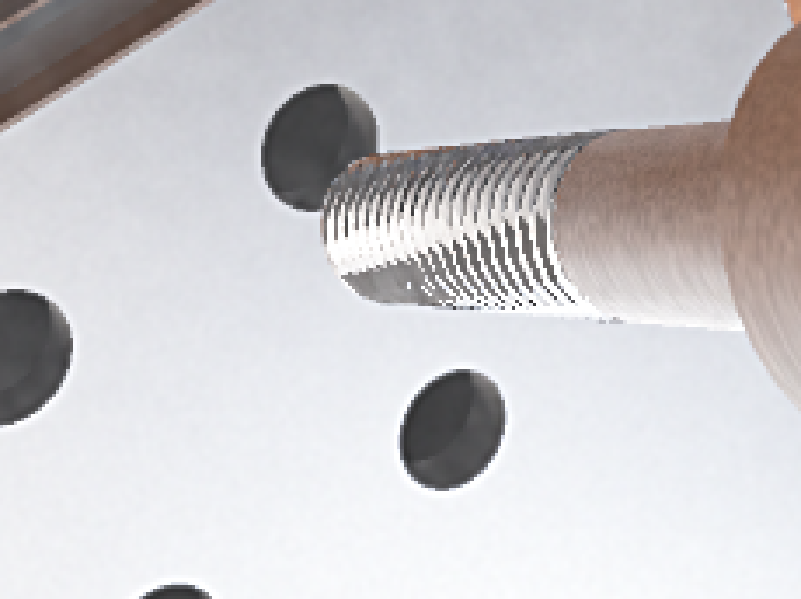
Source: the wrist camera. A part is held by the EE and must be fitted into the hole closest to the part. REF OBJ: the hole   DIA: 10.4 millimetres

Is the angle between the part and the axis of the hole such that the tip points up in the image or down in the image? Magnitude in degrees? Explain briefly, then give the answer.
Tip at x=384, y=227
30 mm back along its center line: x=633, y=225
If it were straight, that would be at x=657, y=410
The difference has a component of 176.6 px up in the image
At about 18.63 px/mm, that's 176.6 / 18.63 = 9.5 mm
Its back end leans asin(9.5 / 30) = 18° that way, so its tip points down in the image
Answer: 18° down
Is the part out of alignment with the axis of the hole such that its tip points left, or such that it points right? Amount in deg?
1° right
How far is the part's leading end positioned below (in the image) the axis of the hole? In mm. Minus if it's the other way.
-1.8
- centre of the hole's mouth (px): x=320, y=147
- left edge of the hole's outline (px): x=261, y=156
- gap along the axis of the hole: 22.4 mm
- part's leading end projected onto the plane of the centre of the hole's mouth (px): x=249, y=136
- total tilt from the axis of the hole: 18°
